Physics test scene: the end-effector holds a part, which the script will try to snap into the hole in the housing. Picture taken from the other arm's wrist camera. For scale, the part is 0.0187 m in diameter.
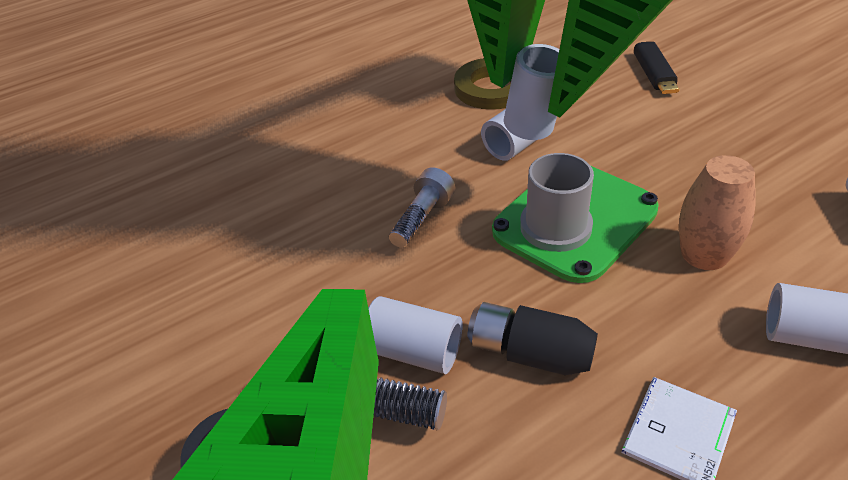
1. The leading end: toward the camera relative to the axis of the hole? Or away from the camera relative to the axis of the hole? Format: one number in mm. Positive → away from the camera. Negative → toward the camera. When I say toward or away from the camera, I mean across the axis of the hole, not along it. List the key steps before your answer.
Leading end at (528, 122), hole at (560, 171)
Gap along the axis ≈ 5.9 mm
Pushed straight in, it lands at (528, 135)
Its miss has a component of 34.4 px away from the camera
Scale that way ≈ 1.69 px/mm
Offset = 34.4 / 1.69 = 20.4 mm
Answer: 20.4
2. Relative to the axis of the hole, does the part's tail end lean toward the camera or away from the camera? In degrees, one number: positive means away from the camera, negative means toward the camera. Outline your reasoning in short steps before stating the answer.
Leading end at (528, 122)
20 mm back along its center line: (539, 79)
If it were straight, that would be at (531, 75)
The difference has a component of 2.8 px toward the camera
At about 1.55 px/mm, that's 2.8 / 1.55 = 1.8 mm
Its tail end leans asin(1.8 / 20) = 5° that way, so its leading end points away from the camera
Answer: -5
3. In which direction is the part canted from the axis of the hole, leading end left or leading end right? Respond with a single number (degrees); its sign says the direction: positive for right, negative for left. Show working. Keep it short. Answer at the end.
Leading end at (528, 122)
20 mm back along its center line: (539, 79)
If it were straight, that would be at (531, 75)
The difference has a component of 8.5 px right
At about 2.9 px/mm, that's 8.5 / 2.9 = 2.9 mm
Its tail end leans asin(2.9 / 20) = 8° that way, so its leading end points left
Answer: -8
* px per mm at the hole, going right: 2.9
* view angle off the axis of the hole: 51 deg
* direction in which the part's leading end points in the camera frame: [-0.07, 0.63, 0.77]
